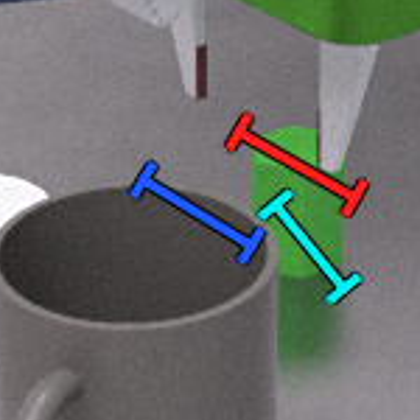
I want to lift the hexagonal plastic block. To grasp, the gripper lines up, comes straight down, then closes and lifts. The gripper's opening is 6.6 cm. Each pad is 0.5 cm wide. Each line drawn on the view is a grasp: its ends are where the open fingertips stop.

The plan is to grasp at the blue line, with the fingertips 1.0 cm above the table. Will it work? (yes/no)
no
